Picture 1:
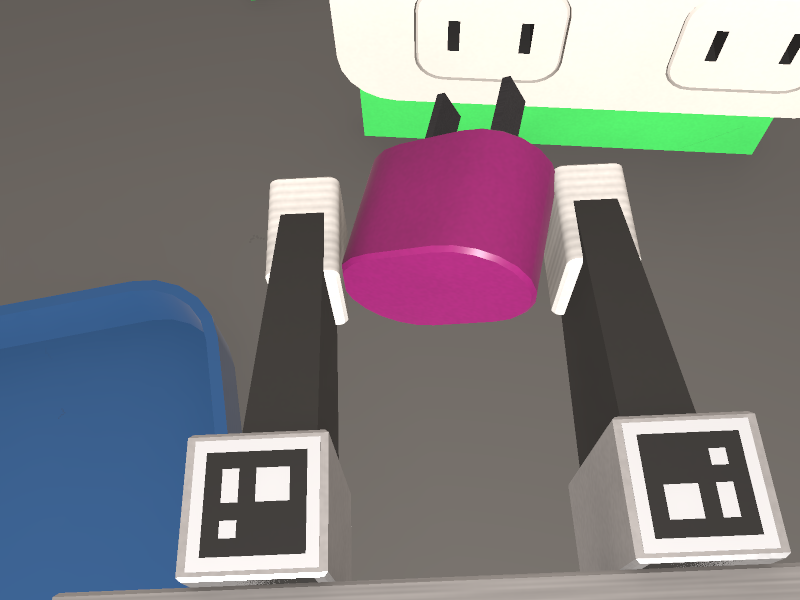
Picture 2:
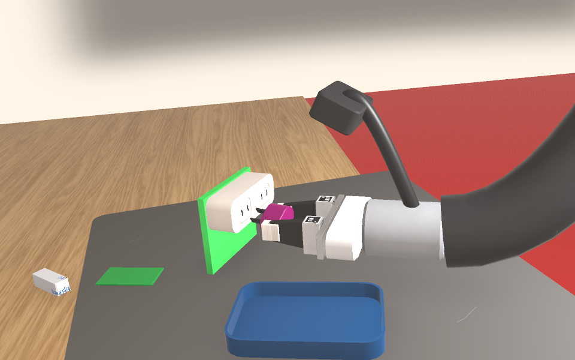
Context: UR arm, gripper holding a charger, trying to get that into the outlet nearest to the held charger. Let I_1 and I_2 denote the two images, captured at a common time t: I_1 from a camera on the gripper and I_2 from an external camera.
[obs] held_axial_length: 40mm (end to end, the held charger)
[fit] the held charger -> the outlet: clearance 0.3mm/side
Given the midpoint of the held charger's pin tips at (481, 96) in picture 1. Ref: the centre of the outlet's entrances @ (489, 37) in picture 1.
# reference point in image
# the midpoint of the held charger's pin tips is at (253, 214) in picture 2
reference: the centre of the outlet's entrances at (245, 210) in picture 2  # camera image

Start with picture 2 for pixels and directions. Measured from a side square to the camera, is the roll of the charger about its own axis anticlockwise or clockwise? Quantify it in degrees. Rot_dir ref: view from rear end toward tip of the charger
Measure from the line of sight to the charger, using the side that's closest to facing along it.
Hard to tell from this view: probably between 52.0 degrees clockwise and 17.0 degrees clockwise. I'd look again from closer, or from another side.
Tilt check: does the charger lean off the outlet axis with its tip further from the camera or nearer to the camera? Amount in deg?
further, 7.7 degrees
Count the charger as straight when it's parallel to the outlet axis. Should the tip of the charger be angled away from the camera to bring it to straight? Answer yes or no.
no
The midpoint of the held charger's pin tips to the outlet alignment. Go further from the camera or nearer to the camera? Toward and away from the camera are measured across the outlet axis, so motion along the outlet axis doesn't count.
nearer
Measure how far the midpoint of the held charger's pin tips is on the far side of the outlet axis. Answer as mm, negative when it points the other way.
0.7
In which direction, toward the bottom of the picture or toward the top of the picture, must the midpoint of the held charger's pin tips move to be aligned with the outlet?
up
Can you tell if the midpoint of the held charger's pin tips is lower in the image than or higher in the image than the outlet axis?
lower
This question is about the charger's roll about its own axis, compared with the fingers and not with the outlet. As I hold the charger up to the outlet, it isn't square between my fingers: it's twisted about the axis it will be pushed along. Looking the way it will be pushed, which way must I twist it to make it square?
Clockwise
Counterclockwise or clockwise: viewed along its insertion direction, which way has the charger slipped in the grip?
It has slipped counterclockwise in the grip.
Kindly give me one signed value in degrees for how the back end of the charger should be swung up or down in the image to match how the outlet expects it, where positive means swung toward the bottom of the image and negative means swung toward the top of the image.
-3.4°
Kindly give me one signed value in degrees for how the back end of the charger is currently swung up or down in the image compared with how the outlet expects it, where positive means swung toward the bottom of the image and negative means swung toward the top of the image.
+3.4°
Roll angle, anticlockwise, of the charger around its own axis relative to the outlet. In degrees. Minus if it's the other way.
30.0
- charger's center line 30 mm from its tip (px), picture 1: (446, 238)
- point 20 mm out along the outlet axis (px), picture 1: (485, 126)
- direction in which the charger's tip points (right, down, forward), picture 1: [0.23, -0.86, 0.45]
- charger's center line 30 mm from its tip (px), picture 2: (278, 219)
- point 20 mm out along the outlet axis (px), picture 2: (262, 212)
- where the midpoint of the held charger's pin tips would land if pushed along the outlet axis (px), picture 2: (244, 213)
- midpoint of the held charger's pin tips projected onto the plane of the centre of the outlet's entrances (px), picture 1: (483, 52)
